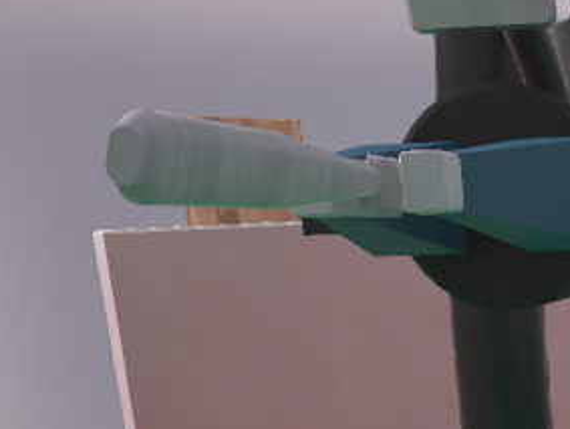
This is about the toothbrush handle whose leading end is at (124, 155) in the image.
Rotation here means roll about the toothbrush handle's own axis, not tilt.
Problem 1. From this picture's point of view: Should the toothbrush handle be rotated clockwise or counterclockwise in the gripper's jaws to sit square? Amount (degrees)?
Counterclockwise, 15.4°
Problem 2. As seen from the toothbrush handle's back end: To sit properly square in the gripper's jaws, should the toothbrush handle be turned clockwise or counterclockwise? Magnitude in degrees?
Clockwise, 15.4°
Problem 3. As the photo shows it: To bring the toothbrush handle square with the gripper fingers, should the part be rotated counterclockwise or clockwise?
Counterclockwise
